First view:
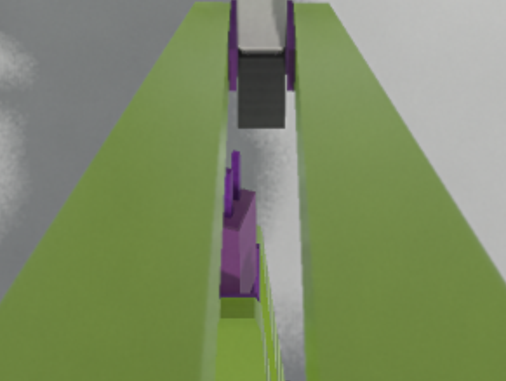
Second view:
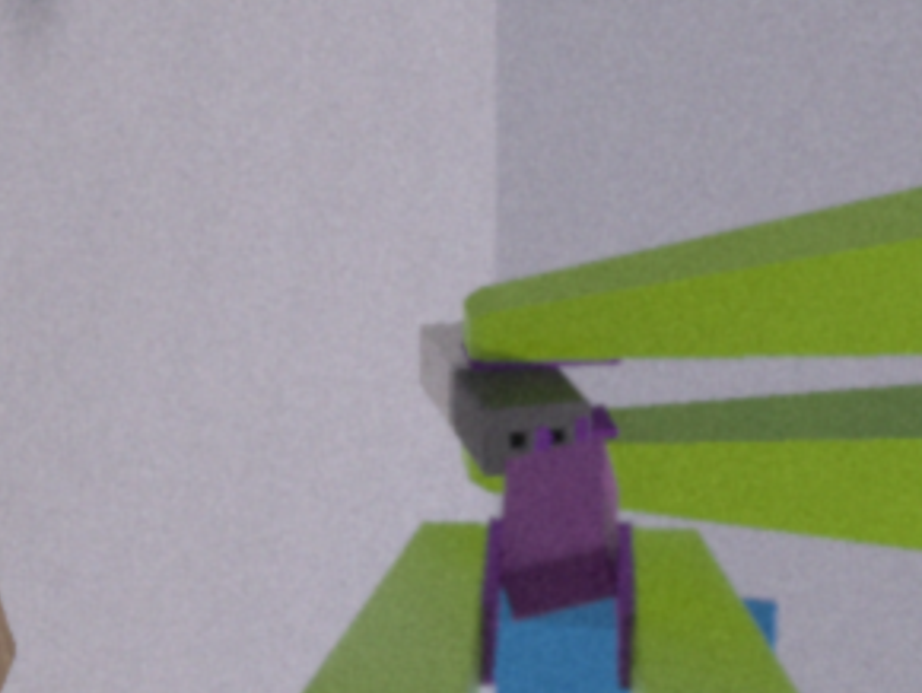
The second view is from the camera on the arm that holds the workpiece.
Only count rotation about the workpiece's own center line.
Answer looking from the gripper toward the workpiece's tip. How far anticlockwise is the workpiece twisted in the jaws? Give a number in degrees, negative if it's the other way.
17
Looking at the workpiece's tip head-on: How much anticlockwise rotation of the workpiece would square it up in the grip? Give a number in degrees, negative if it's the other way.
17
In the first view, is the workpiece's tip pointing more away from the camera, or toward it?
toward
